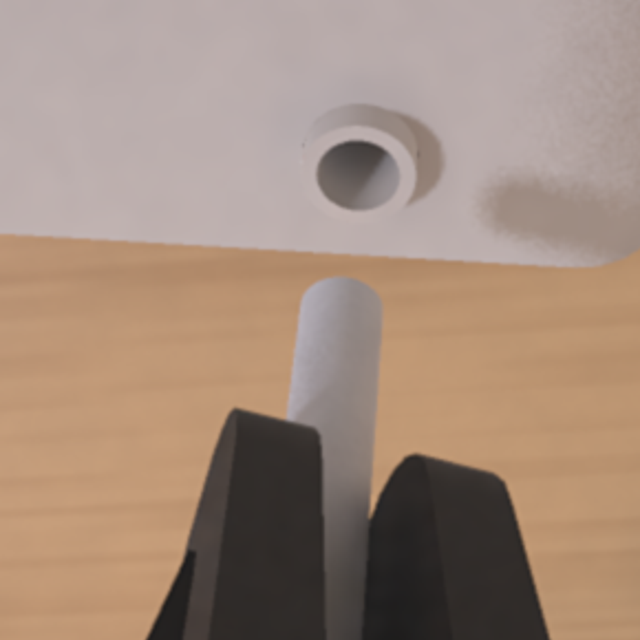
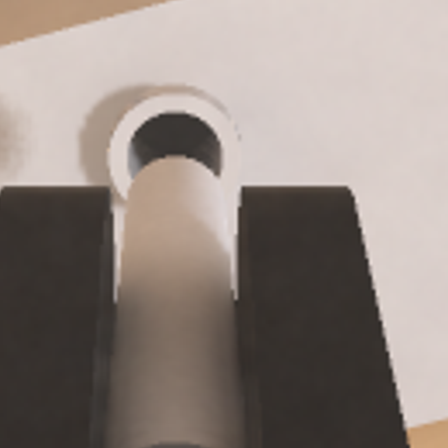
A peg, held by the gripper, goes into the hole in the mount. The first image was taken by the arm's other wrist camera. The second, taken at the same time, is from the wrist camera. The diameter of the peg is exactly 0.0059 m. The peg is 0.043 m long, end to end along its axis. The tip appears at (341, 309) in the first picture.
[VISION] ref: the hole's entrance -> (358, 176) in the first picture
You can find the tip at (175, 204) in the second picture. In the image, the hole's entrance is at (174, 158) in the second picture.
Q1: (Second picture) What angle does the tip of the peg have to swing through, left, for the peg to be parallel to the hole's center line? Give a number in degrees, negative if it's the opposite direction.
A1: 0
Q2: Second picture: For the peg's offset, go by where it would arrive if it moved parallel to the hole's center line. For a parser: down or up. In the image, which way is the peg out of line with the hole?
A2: up
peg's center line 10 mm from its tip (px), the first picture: (332, 407)
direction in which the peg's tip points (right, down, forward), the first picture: [0.07, -0.74, 0.67]
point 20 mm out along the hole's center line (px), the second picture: (176, 242)
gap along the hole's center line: 15 mm
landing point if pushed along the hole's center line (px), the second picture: (174, 146)
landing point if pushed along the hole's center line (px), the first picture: (355, 185)
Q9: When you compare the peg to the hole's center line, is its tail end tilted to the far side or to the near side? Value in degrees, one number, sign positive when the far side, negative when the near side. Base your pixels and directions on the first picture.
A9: 0
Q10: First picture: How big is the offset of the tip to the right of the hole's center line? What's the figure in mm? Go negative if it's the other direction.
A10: 0
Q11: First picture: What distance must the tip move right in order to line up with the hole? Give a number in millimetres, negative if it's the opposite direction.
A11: 0
